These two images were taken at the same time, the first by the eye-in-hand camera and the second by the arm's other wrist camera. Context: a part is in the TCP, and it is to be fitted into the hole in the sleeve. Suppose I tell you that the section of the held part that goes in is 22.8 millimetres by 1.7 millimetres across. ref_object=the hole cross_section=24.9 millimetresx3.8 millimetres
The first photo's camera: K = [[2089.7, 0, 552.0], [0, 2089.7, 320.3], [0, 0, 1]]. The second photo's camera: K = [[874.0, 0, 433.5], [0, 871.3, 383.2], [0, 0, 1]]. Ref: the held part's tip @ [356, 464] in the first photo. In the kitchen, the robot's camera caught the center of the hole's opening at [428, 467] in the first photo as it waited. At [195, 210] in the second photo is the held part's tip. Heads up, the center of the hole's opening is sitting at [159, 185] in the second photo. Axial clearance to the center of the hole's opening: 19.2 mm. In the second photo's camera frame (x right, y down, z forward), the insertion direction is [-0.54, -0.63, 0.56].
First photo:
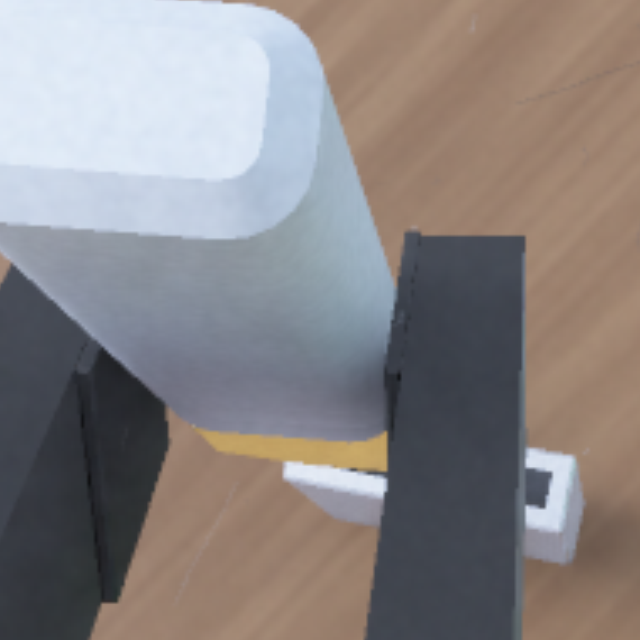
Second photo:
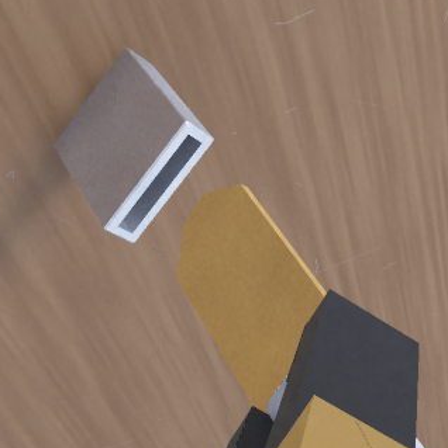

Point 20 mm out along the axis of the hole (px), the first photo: [408, 437]
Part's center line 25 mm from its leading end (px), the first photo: [327, 421]
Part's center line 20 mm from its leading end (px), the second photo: [236, 271]
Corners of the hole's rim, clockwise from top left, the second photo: [188, 134], [202, 143], [132, 233], [117, 226]
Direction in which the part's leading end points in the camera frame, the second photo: [-0.52, -0.66, 0.54]
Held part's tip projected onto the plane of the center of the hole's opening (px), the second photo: [159, 161]
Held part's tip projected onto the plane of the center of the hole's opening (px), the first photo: [380, 490]
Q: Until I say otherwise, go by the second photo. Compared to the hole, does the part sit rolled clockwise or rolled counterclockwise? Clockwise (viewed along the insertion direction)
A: Counterclockwise
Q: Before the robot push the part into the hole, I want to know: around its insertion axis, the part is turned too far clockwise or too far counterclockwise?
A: Too far counterclockwise
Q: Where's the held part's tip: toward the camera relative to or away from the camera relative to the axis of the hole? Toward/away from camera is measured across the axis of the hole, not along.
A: Toward
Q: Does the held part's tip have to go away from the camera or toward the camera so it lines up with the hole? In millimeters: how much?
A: 5 mm away
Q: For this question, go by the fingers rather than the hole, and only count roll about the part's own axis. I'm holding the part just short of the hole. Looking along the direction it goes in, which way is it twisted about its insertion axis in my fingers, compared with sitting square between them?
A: Clockwise
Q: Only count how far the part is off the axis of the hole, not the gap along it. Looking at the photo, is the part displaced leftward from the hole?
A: No
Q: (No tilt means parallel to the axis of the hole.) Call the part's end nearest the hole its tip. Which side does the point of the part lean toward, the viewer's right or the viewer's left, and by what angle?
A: The viewer's right, 2°
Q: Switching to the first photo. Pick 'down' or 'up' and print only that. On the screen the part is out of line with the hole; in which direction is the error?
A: down
